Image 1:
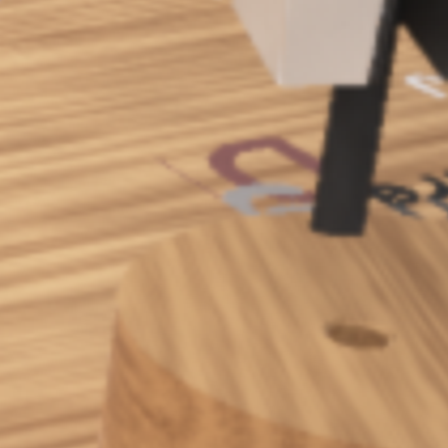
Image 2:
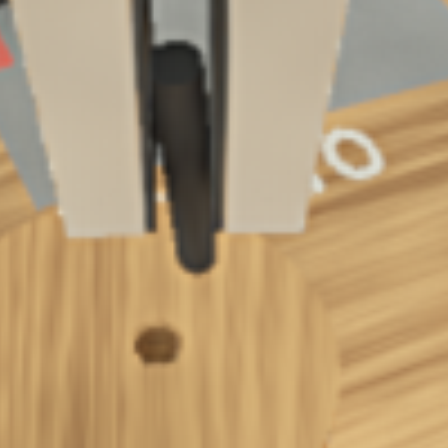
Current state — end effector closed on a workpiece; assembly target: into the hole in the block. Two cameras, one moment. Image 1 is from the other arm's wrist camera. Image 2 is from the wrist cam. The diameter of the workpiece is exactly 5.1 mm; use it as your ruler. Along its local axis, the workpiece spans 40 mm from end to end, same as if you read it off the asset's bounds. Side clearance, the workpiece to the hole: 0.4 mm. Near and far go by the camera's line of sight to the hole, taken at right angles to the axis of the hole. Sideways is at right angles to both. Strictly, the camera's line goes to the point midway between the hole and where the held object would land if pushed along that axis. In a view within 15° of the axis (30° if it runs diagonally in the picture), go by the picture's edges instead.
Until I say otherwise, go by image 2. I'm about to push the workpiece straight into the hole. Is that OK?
No. Swing the workpiece's upper end 3° right and 11° farther from the camera, pivoting on its tip. Shift the workpiece 6 mm left and 4 mm closer to the camera. Then slide it straight in.
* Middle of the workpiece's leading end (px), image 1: (336, 231)
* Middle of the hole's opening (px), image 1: (359, 333)
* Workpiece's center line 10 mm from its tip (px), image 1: (352, 133)
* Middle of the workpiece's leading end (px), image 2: (197, 255)
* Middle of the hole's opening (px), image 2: (156, 343)
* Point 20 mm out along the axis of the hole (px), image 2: (148, 251)
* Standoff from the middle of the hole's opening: 14 mm
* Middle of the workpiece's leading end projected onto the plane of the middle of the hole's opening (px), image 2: (198, 317)
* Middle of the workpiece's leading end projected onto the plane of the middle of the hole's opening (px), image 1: (313, 350)

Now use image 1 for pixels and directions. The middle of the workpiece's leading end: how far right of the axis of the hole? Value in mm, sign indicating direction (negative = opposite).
-4

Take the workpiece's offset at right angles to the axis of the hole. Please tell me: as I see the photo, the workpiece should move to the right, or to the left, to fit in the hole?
To the right

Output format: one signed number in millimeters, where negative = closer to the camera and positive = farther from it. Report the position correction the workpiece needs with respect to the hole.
5

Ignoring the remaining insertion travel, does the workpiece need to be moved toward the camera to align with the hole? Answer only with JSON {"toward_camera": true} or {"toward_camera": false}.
{"toward_camera": false}
